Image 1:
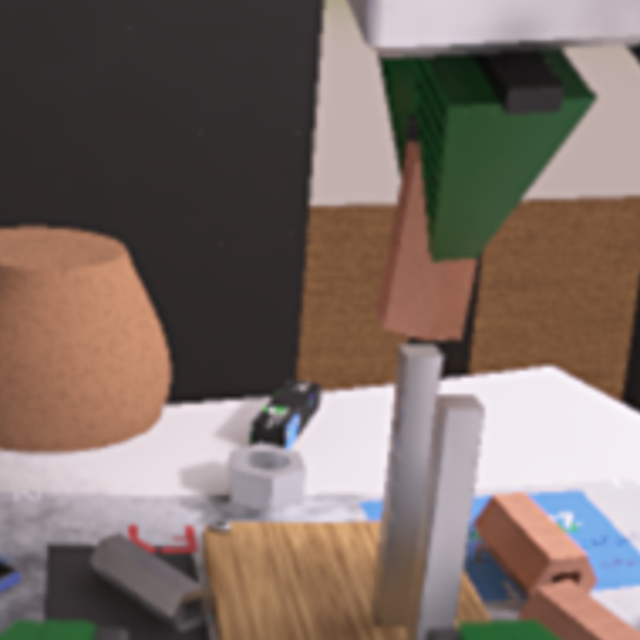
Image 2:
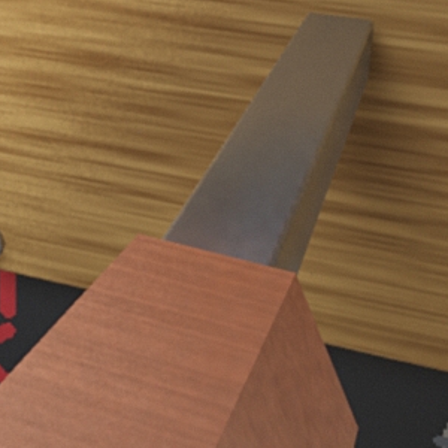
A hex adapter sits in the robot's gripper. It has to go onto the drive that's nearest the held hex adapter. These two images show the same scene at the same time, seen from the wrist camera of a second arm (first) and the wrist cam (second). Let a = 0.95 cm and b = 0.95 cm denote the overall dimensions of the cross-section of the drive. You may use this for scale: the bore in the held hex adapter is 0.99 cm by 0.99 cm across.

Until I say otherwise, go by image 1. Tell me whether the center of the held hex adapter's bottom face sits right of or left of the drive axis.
Left
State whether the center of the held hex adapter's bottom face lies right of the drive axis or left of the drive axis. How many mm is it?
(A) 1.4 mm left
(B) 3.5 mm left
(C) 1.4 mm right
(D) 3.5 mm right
A
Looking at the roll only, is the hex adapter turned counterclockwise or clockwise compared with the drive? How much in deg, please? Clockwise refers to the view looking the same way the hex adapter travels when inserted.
Clockwise, 2 degrees
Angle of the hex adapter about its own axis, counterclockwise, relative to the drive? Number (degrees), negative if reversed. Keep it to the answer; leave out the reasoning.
-2
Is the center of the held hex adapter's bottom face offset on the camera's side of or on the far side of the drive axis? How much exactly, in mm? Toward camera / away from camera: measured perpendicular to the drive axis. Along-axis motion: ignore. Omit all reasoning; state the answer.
Camera's side, 1.4 mm
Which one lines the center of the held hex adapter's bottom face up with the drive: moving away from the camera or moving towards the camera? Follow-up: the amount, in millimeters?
Away, 1.4 mm
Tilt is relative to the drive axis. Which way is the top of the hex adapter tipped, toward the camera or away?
away
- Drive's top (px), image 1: [420, 350]
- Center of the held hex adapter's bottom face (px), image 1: [417, 327]
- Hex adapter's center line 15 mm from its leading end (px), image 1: [428, 271]
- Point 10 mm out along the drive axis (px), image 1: [424, 313]
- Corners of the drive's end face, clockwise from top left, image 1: [398, 344], [433, 344], [443, 356], [407, 356]
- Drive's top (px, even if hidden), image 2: [207, 312]
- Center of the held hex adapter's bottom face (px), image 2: [197, 378]
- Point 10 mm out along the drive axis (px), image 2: [175, 378]
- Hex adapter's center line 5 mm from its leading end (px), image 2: [180, 409]
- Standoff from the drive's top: 6.7 mm
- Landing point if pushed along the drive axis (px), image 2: [217, 334]
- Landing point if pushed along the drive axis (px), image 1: [415, 351]
